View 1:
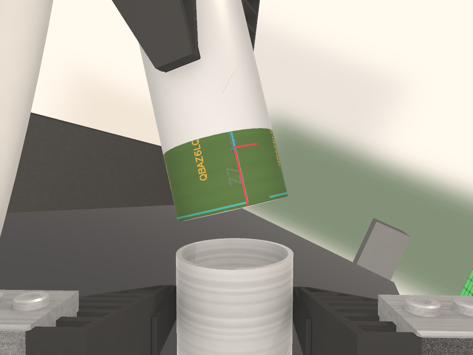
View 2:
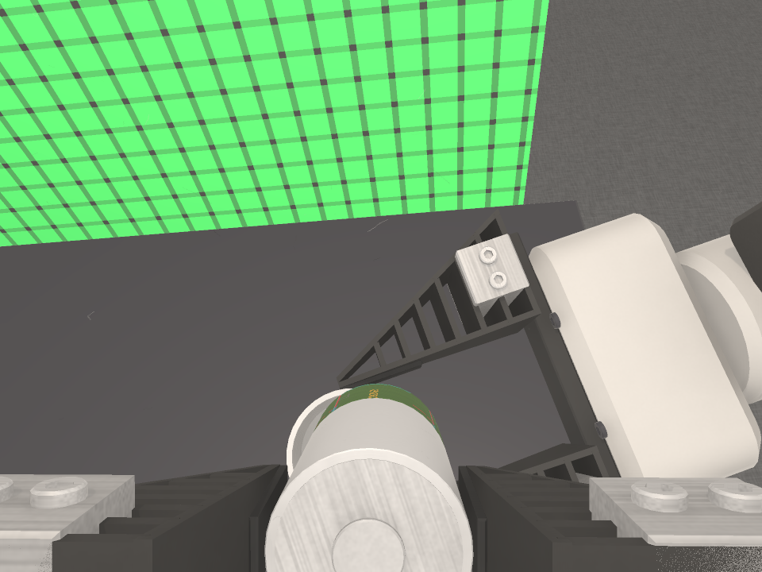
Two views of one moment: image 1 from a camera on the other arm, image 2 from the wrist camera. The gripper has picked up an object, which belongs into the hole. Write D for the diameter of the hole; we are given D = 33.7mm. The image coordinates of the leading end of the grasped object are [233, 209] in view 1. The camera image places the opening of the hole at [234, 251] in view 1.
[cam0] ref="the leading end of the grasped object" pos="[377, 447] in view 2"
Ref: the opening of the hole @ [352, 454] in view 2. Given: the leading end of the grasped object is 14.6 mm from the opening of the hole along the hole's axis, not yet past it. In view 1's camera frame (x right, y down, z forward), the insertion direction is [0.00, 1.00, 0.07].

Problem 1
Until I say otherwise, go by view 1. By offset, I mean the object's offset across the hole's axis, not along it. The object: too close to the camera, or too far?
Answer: Too close

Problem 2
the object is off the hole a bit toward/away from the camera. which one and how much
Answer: toward, 7.0 mm

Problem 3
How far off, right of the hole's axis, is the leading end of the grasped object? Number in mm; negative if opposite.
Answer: -0.4

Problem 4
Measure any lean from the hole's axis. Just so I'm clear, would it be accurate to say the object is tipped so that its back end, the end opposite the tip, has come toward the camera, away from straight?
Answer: No

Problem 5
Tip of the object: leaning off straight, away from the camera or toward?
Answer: Toward

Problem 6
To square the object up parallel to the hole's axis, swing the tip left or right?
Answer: left
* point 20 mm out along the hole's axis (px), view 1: [234, 188]
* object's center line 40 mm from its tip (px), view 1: [203, 79]
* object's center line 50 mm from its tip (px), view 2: [370, 525]
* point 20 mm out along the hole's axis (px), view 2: [350, 456]
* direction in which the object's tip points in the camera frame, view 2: [0.02, -0.01, 1.00]
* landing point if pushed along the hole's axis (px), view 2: [376, 446]
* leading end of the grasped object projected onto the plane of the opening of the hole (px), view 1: [233, 257]

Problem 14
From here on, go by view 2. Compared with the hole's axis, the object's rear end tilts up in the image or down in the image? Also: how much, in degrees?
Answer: down, 15 degrees

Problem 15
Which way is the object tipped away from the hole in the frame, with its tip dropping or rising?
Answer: rising

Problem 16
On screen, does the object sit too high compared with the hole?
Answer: Yes

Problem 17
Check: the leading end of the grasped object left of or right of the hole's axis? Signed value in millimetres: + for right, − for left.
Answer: 6.7
